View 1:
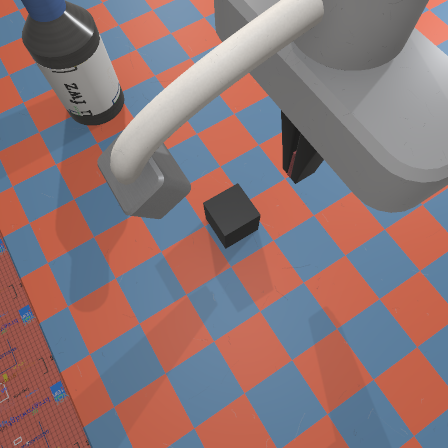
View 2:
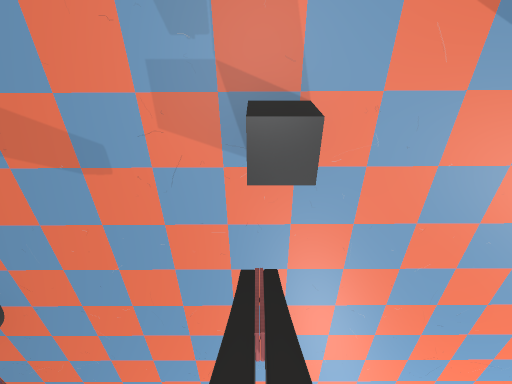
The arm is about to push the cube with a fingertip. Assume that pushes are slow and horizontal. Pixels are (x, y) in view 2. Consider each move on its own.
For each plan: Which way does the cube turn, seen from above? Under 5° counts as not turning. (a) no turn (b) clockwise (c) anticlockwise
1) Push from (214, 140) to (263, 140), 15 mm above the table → a
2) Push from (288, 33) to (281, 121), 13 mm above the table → a
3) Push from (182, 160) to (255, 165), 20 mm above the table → c
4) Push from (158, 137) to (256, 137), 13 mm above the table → a
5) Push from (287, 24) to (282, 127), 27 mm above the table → a
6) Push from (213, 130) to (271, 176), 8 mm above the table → c
